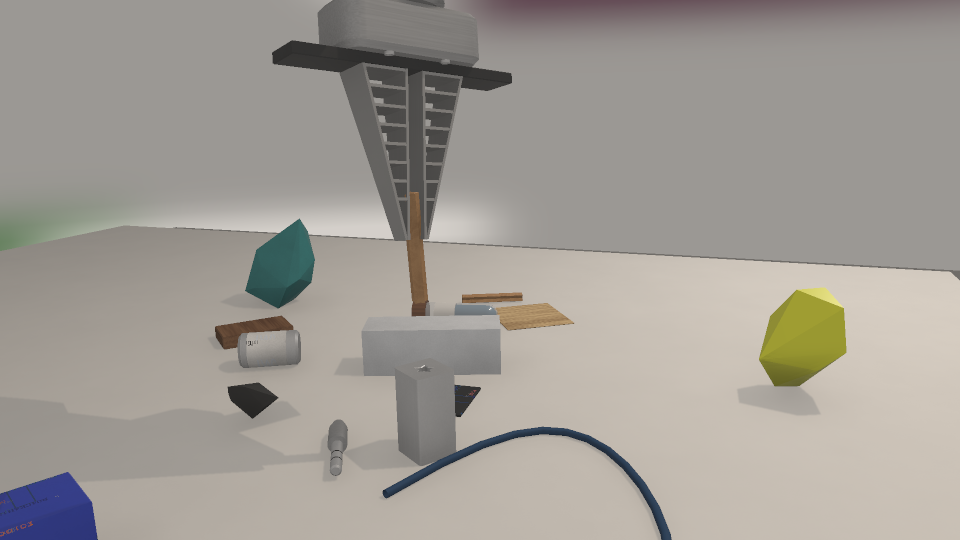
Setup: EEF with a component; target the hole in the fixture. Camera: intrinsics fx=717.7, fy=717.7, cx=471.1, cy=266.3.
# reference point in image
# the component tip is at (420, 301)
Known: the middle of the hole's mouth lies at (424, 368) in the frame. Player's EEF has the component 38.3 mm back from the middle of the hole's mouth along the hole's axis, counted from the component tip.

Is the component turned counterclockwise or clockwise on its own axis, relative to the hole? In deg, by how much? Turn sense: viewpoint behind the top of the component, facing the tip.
Unclear from this view: somewhere between 20 degrees clockwise and 9 degrees counterclockwise. A closer look or another angle would help.

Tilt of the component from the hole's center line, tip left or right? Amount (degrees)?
right, 3 degrees

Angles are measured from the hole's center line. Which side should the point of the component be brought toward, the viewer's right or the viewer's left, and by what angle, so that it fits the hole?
The viewer's left, 3°
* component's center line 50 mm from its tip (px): (411, 209)
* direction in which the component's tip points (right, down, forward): [0.07, 0.96, 0.26]
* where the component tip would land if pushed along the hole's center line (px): (422, 369)
